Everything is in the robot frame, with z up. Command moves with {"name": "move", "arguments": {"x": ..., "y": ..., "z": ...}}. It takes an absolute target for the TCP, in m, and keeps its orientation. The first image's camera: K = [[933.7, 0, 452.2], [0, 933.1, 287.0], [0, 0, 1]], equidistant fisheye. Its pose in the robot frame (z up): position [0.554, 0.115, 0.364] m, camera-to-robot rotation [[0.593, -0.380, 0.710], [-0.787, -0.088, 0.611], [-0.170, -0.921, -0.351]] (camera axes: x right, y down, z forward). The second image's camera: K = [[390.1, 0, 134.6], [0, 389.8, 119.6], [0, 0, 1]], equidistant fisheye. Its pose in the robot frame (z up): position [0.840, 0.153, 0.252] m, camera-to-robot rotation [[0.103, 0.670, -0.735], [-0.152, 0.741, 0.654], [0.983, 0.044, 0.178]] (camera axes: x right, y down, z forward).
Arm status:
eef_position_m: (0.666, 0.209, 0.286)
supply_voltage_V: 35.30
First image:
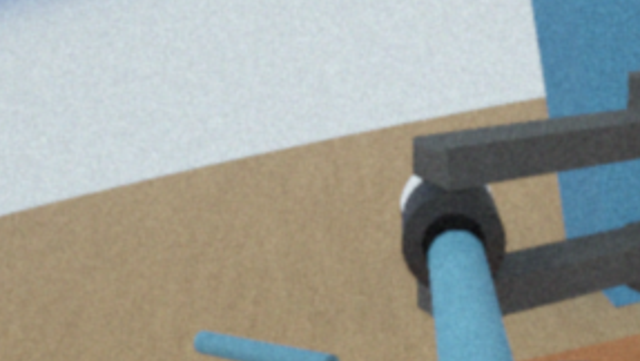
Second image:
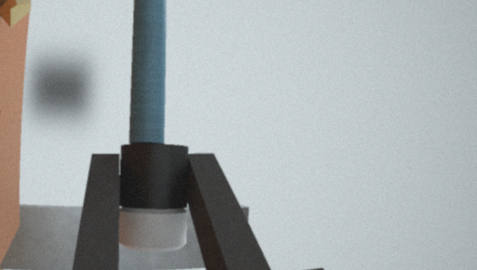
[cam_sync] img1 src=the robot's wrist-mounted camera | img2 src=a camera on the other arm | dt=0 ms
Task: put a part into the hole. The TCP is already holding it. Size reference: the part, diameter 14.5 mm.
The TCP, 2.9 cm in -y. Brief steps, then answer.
Now at (0.666, 0.209, 0.286)
Move by (0.000, -0.029, 0.000)
x: 0.666 + 0.000 = 0.666
y: 0.209 - 0.029 = 0.180
z: 0.286 + 0.000 = 0.286
So: {"name": "move", "arguments": {"x": 0.666, "y": 0.180, "z": 0.286}}

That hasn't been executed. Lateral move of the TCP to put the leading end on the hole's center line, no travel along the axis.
{"name": "move", "arguments": {"x": 0.666, "y": 0.209, "z": 0.289}}

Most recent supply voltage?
35.30 V
